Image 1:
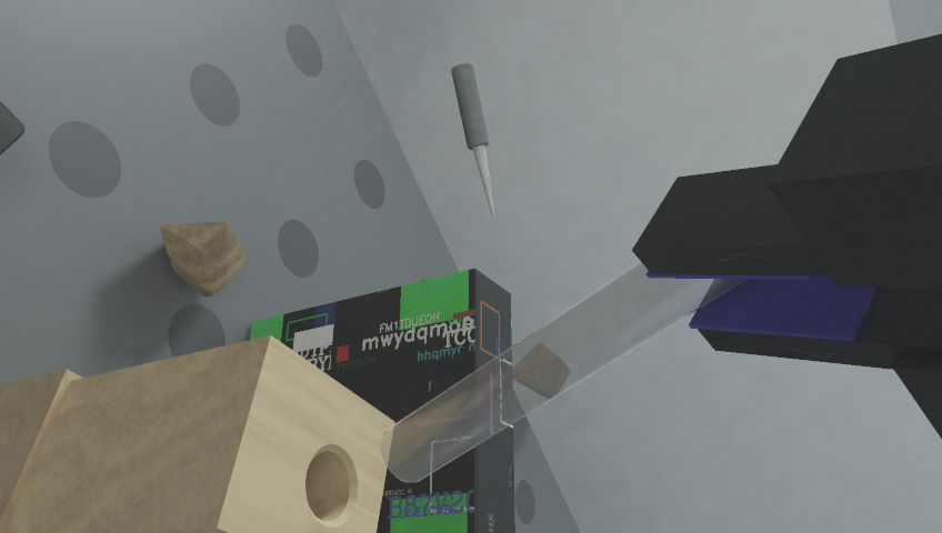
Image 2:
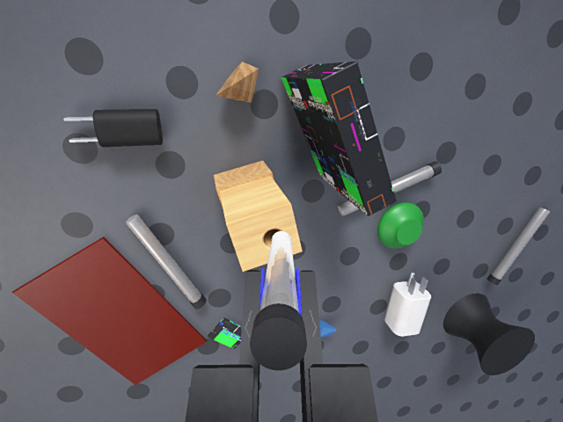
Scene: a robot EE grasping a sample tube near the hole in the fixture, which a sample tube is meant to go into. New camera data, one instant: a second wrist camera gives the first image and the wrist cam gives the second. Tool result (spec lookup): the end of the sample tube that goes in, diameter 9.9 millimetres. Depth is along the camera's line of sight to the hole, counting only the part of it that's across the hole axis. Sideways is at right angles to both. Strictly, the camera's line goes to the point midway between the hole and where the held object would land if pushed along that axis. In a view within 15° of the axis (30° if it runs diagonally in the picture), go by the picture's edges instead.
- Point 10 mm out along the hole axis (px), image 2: (278, 248)
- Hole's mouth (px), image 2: (274, 239)
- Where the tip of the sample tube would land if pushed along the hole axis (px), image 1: (346, 463)
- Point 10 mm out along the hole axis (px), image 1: (381, 480)
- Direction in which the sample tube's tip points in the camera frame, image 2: [0.01, -0.14, 0.99]
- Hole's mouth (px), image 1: (332, 485)
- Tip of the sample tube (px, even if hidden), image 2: (281, 240)
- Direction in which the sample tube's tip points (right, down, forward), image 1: [-0.75, 0.55, 0.37]
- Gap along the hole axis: 11.1 mm

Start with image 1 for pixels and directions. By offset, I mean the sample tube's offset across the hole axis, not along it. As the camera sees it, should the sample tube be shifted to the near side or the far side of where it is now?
the near side

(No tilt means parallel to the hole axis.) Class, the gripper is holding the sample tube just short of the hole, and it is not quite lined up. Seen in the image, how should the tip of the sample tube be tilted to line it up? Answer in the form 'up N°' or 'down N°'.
up 21.1°

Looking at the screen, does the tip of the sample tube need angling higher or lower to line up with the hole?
Higher

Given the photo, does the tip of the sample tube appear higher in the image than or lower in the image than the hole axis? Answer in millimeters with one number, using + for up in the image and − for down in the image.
+3.3

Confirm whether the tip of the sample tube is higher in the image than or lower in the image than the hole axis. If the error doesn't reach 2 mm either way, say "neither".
Higher
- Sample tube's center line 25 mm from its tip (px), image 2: (280, 254)
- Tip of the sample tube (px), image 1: (399, 457)
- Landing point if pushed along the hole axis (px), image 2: (276, 230)
